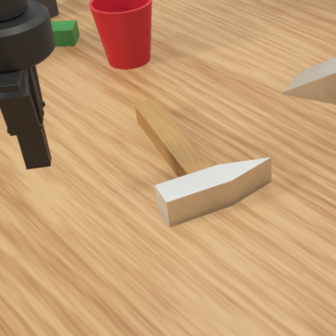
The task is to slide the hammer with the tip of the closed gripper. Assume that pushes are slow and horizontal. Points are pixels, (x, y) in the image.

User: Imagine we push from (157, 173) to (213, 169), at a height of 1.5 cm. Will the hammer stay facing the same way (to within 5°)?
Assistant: No
